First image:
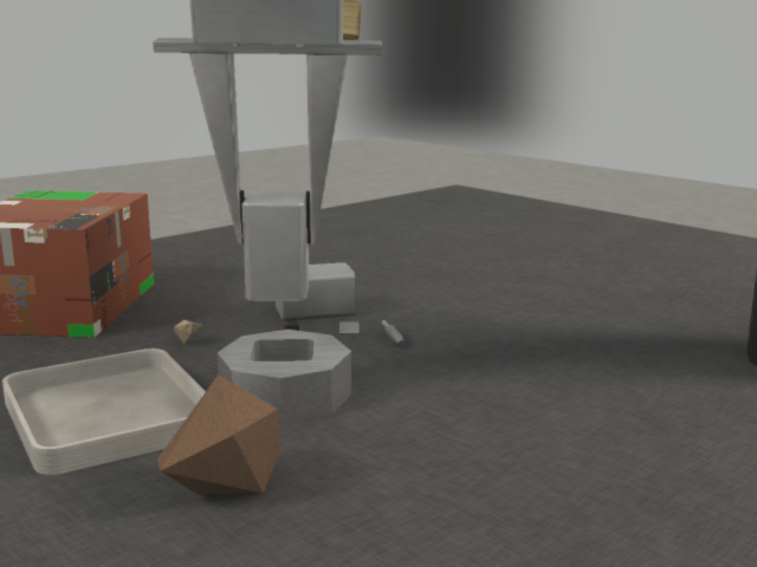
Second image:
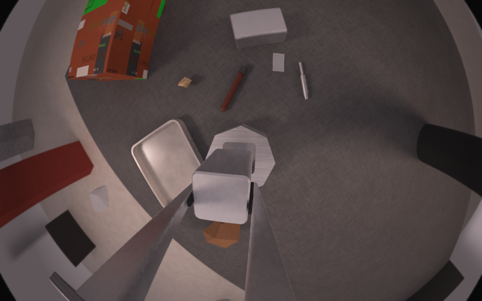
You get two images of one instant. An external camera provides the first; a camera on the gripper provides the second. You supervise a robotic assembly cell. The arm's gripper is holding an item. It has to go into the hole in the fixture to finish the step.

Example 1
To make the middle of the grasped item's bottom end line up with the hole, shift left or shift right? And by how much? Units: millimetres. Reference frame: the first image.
2.0 mm right
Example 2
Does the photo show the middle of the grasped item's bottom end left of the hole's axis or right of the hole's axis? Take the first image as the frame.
Left
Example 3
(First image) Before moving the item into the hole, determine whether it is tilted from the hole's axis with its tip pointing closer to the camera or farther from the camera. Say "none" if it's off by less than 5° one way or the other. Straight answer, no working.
none
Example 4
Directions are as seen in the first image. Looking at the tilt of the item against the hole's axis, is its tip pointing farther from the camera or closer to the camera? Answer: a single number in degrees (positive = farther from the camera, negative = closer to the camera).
0
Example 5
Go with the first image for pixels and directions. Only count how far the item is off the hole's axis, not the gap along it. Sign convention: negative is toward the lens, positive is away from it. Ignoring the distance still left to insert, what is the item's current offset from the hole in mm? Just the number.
2.0
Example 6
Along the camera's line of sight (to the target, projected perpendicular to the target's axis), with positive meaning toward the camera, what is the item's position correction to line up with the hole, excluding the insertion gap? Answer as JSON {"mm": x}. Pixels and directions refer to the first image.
{"mm": 2.0}
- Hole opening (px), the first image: [282, 349]
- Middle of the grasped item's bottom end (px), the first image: [278, 292]
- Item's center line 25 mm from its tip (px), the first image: [277, 253]
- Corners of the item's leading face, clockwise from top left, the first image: [253, 284], [307, 284], [304, 301], [247, 301]
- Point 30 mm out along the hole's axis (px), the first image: [281, 304]
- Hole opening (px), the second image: [238, 158]
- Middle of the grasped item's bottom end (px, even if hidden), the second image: [232, 168]
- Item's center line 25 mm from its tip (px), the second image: [228, 178]
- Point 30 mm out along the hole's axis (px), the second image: [235, 167]
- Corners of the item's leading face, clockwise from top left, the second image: [215, 149], [251, 152], [249, 185], [215, 182]
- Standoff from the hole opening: 37.4 mm
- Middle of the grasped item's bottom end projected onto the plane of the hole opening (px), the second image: [237, 156]
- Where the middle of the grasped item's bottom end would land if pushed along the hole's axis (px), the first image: [279, 348]
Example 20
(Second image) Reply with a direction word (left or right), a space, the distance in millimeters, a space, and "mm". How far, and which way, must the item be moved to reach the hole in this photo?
right 2.6 mm
